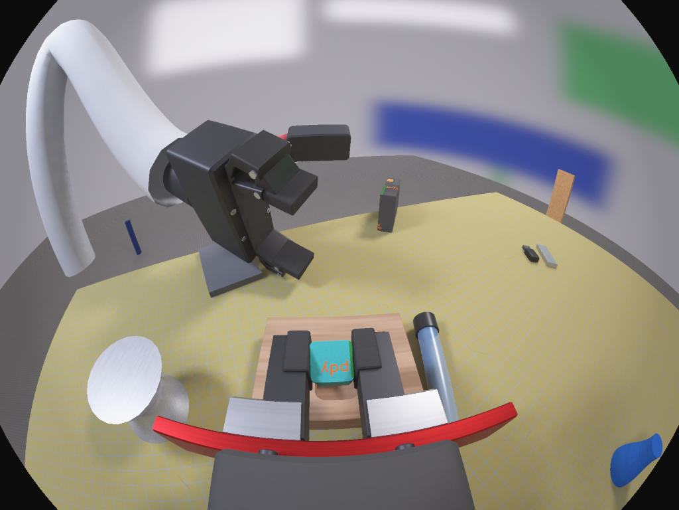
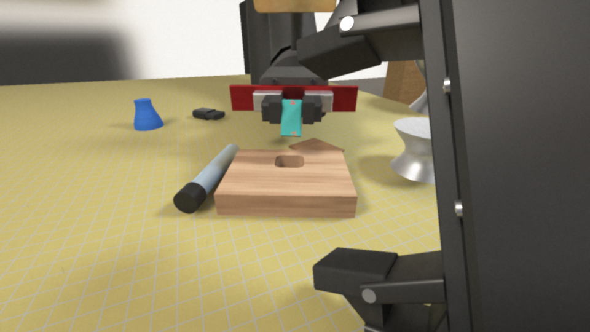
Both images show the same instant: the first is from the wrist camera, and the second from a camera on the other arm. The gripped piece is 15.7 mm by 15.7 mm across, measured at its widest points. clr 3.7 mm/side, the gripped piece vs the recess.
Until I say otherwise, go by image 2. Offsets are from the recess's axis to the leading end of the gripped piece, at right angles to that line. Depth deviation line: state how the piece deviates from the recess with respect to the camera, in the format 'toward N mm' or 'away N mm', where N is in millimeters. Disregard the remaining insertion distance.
away 3.9 mm

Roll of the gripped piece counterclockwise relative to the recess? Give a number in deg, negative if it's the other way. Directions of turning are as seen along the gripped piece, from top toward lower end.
0.0

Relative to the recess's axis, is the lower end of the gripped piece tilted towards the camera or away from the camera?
Towards

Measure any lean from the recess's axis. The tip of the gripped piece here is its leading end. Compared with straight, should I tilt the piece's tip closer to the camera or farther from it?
Farther from the camera.
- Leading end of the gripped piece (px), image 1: (333, 369)
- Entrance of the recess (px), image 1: (336, 380)
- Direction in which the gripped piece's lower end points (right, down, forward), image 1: [0.01, 0.56, 0.83]
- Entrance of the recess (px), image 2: (289, 161)
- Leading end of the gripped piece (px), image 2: (291, 136)
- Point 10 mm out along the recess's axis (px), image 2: (289, 149)
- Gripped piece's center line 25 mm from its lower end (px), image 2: (292, 104)
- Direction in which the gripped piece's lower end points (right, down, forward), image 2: [-0.04, 1.00, 0.07]
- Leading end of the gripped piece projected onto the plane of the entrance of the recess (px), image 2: (291, 159)
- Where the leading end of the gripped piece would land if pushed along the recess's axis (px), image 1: (334, 387)

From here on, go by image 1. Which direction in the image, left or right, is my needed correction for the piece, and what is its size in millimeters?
Right, 1.1 mm

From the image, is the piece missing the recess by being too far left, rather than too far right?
Yes
